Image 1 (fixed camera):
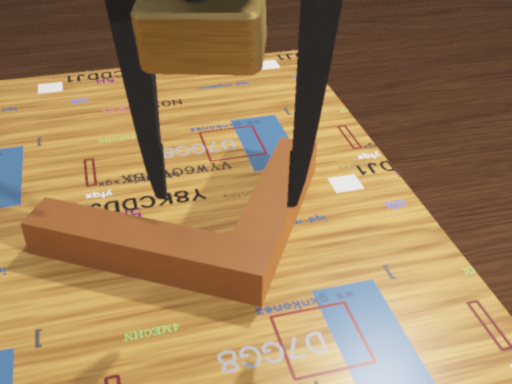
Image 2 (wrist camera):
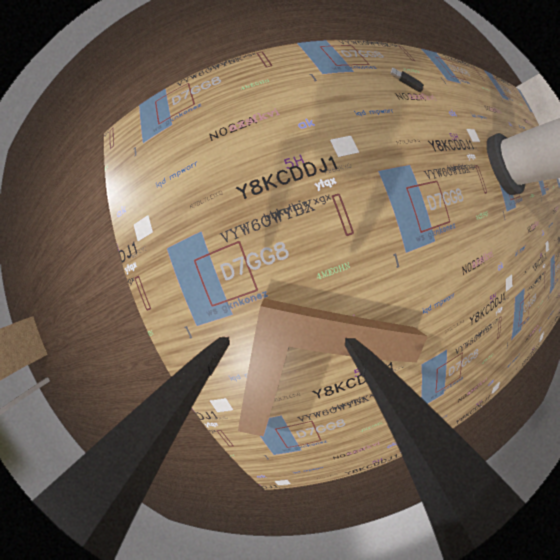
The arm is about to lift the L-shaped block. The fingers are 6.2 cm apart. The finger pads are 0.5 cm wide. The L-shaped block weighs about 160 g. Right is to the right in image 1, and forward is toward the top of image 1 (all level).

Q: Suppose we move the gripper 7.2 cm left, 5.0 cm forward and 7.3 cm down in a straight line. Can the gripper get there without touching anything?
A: No
